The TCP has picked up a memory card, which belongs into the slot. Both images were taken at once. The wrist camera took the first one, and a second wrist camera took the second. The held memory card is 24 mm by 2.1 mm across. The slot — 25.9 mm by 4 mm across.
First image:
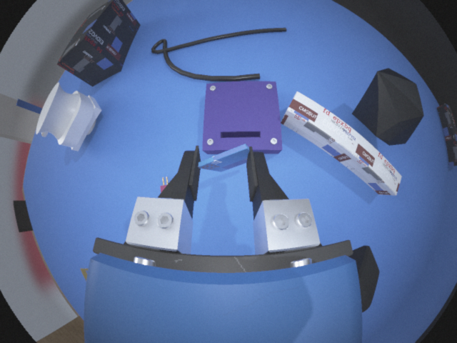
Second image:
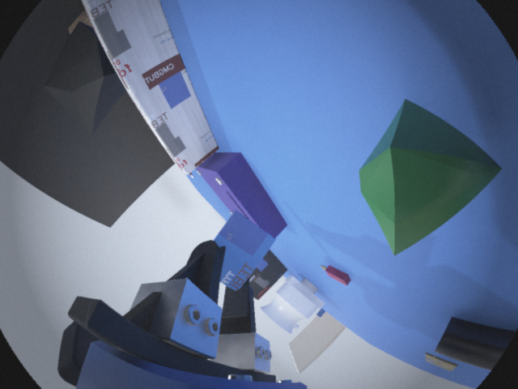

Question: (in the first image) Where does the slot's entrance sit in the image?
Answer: [240, 134]
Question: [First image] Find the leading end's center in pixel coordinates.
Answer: [238, 164]
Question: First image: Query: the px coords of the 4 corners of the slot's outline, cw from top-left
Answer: [220, 131], [260, 131], [260, 137], [220, 137]
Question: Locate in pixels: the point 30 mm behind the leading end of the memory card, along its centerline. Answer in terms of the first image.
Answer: [221, 156]
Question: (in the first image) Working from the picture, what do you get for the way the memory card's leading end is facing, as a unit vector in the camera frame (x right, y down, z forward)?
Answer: [0.31, 0.06, 0.95]
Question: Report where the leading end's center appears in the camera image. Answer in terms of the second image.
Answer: [256, 225]
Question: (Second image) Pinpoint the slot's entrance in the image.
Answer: [239, 208]
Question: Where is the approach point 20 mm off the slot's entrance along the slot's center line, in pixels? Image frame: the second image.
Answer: [213, 233]
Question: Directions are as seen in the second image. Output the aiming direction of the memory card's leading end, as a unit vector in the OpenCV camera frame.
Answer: [0.58, -0.79, 0.19]
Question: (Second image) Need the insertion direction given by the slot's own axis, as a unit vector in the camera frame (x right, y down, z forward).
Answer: [0.69, -0.66, 0.28]
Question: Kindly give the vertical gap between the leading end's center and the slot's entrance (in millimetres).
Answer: 2.4 mm
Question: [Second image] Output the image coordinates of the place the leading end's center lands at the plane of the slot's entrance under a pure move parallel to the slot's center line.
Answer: [260, 221]
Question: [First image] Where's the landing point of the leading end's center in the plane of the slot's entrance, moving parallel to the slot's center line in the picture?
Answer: [238, 164]
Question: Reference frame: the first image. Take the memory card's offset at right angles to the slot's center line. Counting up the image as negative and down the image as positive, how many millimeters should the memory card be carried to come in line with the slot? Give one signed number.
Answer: -19.7 mm
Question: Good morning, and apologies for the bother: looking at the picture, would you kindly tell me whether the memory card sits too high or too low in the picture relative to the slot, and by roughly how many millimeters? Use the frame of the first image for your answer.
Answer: Too low, by 19.7 mm
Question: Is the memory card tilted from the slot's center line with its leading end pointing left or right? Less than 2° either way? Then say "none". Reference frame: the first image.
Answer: right
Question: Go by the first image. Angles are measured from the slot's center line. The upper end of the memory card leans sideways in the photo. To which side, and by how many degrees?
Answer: Left, 11°
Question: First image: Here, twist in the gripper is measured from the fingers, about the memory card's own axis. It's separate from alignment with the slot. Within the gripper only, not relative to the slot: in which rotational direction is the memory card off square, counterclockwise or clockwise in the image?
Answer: Counterclockwise
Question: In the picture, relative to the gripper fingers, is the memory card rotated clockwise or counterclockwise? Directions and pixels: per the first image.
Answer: It's rotated counterclockwise.
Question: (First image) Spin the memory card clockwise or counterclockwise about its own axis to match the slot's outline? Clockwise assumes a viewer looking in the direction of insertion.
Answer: clockwise
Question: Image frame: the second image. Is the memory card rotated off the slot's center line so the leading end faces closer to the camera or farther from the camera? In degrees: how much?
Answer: closer, 5°
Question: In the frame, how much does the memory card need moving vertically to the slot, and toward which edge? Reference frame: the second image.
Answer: 11.7 mm, toward the top edge
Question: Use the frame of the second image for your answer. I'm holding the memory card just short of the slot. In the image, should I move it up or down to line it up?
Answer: up
